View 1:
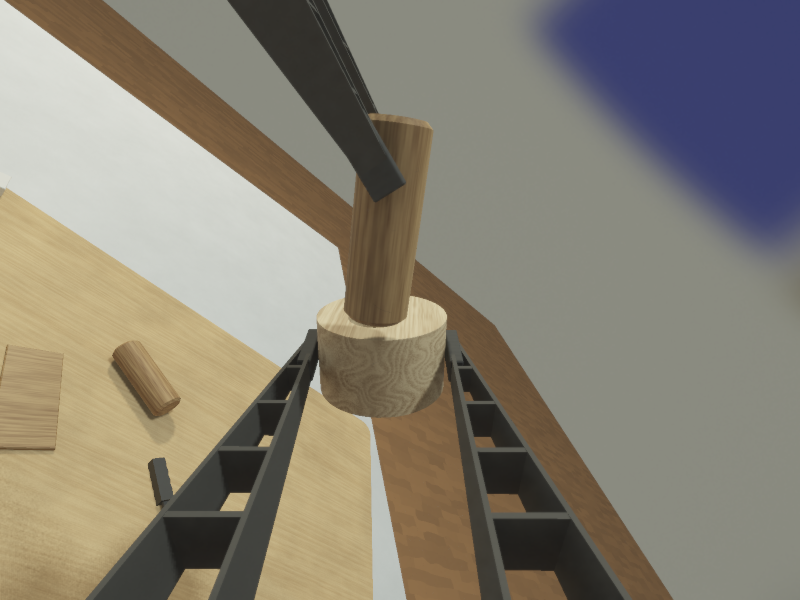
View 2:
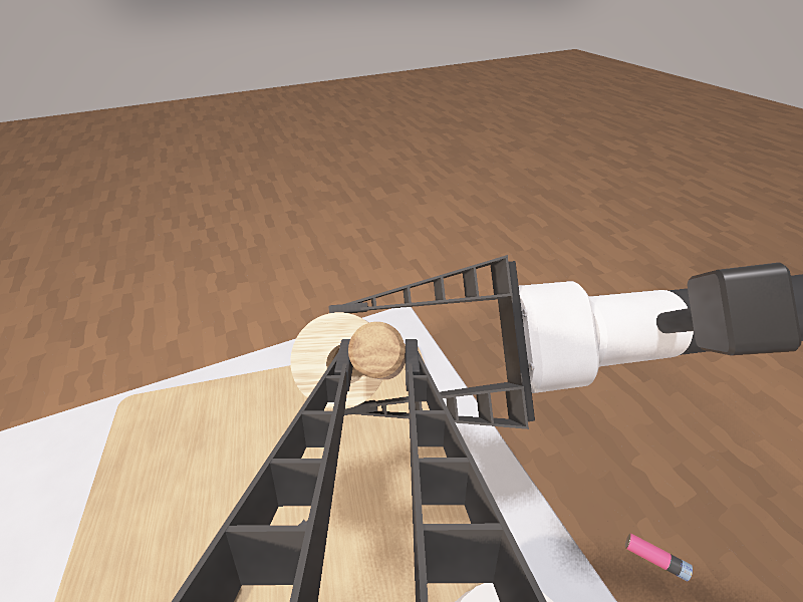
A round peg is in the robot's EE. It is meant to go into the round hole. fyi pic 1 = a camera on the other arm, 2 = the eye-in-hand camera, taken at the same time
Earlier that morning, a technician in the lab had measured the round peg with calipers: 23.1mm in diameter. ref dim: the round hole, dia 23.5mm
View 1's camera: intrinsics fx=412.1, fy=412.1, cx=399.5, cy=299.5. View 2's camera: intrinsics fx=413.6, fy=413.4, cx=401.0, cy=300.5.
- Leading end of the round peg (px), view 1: x=375, y=316
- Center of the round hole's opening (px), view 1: x=376, y=317
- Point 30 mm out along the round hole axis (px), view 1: x=375, y=246
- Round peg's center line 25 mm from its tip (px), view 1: x=382, y=249
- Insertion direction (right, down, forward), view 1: [-0.01, 0.95, 0.32]
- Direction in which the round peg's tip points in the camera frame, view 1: [-0.13, 0.94, 0.31]
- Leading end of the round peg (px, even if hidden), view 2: x=384, y=359
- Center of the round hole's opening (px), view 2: x=346, y=363
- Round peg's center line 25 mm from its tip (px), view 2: x=382, y=356
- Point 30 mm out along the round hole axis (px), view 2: x=339, y=367
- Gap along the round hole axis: 9.0 mm
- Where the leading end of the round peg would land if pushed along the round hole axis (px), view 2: x=385, y=358
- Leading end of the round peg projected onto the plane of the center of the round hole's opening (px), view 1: x=375, y=339

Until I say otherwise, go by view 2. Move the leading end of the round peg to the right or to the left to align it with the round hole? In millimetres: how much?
22.4 mm left

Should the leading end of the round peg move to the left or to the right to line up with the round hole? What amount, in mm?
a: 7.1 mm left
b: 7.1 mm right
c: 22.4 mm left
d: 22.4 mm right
c

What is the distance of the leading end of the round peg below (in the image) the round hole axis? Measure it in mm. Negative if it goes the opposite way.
-3.2

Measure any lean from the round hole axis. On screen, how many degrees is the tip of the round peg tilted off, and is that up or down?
7°, down
